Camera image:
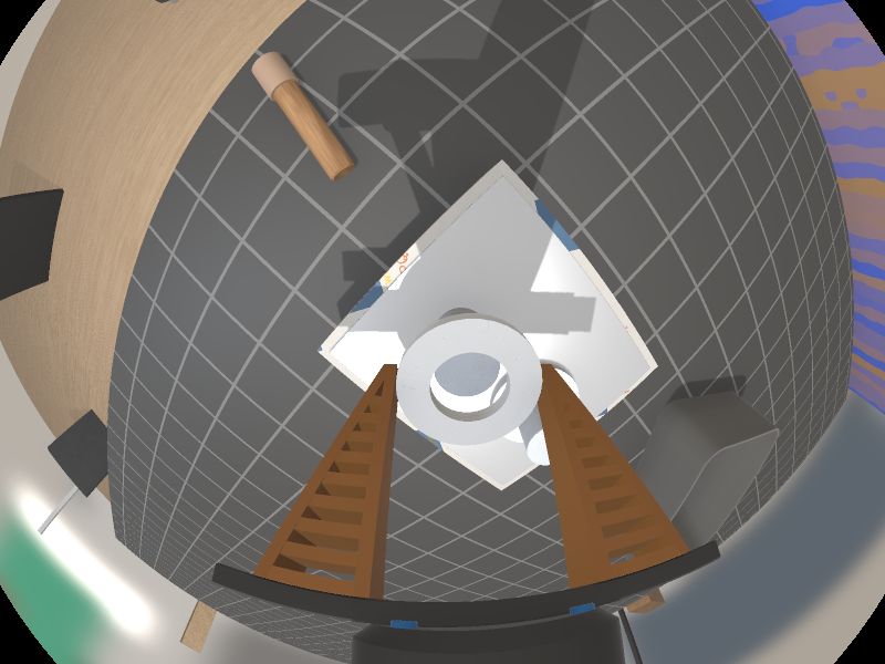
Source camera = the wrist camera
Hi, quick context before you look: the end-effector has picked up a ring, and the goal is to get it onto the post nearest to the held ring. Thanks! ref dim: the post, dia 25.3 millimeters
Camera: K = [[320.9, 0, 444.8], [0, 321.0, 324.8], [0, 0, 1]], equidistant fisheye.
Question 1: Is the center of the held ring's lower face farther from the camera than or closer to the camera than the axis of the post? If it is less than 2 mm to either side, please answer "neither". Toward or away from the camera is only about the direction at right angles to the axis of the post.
neither
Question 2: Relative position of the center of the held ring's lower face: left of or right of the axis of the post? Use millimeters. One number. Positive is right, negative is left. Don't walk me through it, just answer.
0.0
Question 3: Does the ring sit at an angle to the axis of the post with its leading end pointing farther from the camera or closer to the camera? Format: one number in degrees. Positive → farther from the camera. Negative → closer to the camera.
0
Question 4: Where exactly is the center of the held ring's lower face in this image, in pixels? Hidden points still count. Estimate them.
(468, 380)
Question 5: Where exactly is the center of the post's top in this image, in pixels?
(466, 368)
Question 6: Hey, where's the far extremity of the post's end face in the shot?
(471, 396)
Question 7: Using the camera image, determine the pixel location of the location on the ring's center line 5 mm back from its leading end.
(470, 388)
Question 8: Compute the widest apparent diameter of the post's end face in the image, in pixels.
67
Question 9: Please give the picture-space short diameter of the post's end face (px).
59
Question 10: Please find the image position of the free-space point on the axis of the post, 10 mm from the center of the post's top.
(469, 381)
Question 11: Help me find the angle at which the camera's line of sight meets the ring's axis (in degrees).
30
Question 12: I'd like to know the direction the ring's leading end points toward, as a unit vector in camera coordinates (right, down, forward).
[-0.02, -0.34, 0.94]
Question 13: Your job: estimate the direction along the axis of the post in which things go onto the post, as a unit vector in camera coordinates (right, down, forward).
[-0.02, -0.34, 0.94]
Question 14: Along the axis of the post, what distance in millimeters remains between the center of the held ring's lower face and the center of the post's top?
9.2 mm
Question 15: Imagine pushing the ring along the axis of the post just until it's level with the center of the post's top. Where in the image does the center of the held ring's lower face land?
(466, 368)
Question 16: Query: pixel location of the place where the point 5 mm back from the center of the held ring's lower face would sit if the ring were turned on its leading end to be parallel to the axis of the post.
(470, 388)
